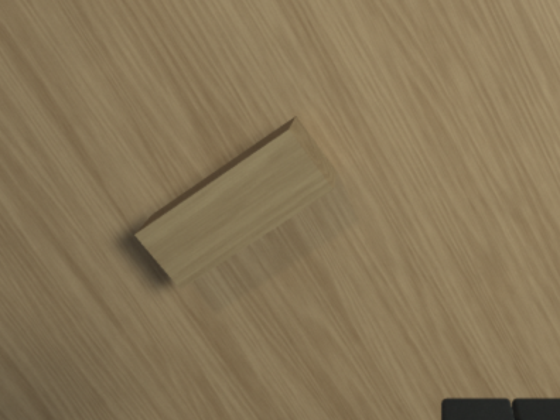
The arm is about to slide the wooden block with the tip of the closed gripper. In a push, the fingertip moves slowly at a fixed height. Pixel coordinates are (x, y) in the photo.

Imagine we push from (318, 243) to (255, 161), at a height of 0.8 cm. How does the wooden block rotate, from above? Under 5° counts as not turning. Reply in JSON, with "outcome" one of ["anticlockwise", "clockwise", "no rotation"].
{"outcome": "anticlockwise"}
